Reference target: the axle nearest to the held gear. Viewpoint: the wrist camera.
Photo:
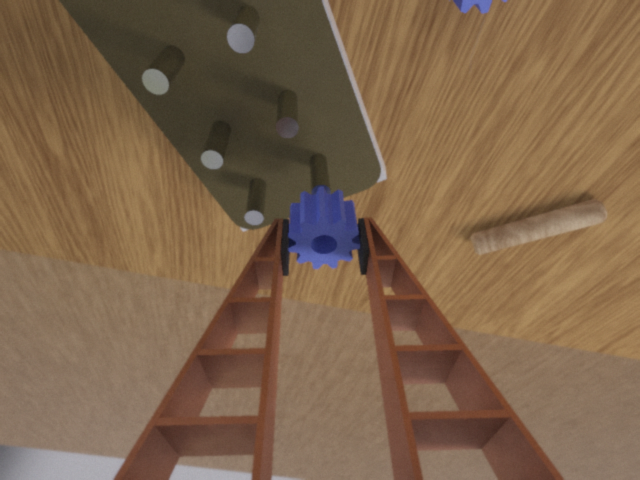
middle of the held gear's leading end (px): (322, 214)
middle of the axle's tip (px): (321, 192)
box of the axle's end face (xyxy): [311, 184, 330, 200]
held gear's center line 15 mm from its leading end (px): (323, 239)
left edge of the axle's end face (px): (311, 193)
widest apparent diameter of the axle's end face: 19 px
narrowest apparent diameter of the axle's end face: 16 px
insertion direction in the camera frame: [-0.05, -0.69, 0.73]
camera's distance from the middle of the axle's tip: 16.2 cm
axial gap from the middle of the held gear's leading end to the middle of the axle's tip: 14 mm
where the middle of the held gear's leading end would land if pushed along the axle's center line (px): (320, 194)

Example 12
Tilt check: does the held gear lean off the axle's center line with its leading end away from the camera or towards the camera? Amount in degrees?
0 deg

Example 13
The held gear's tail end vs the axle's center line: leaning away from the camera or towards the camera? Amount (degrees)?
0 deg

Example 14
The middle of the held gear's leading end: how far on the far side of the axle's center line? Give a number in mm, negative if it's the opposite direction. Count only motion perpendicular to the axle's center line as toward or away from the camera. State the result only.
+1
